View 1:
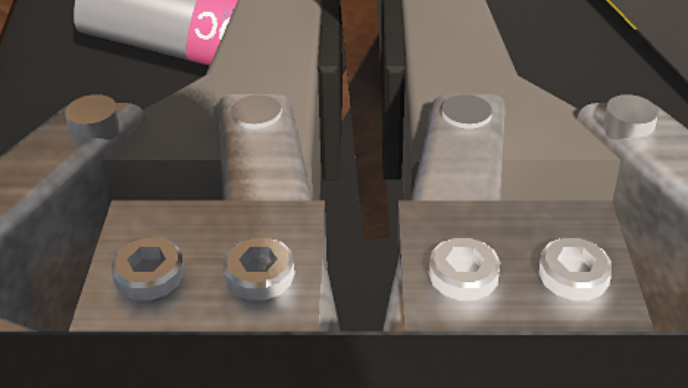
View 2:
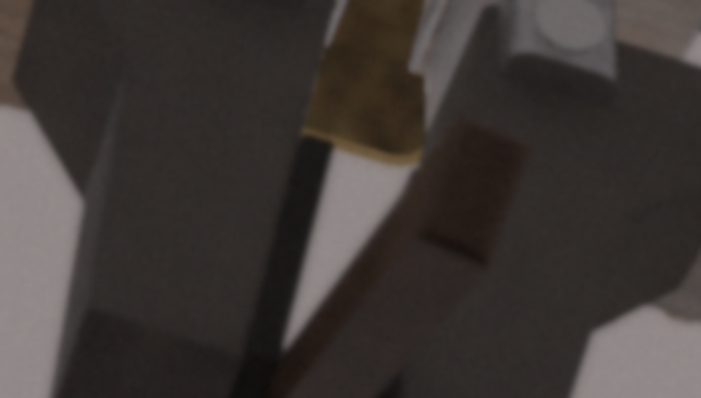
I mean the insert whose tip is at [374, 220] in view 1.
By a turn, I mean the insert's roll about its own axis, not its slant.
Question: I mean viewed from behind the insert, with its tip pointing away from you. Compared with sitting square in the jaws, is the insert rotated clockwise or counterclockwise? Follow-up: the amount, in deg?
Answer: Counterclockwise, 5°
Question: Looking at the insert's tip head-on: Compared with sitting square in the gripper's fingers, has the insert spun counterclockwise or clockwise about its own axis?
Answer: Clockwise
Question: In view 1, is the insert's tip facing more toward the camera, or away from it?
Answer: Away
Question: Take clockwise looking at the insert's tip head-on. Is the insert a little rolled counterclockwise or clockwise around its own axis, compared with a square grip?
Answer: Clockwise
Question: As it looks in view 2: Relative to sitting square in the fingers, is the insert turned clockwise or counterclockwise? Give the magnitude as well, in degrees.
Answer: Clockwise, 5°
